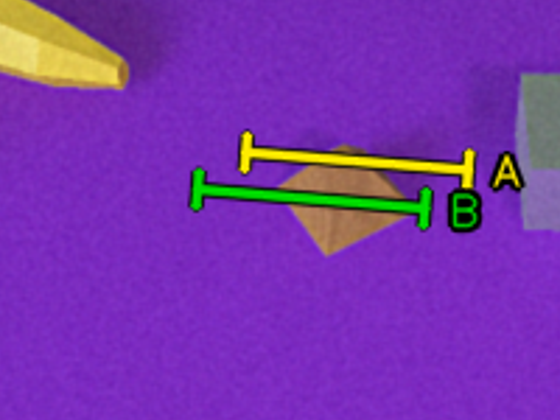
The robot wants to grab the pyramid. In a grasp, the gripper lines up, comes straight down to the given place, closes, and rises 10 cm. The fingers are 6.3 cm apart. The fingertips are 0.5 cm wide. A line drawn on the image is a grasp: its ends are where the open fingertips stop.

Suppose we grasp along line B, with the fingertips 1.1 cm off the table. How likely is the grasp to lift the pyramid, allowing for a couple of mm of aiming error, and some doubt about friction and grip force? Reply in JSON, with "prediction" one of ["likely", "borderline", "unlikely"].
{"prediction": "unlikely"}
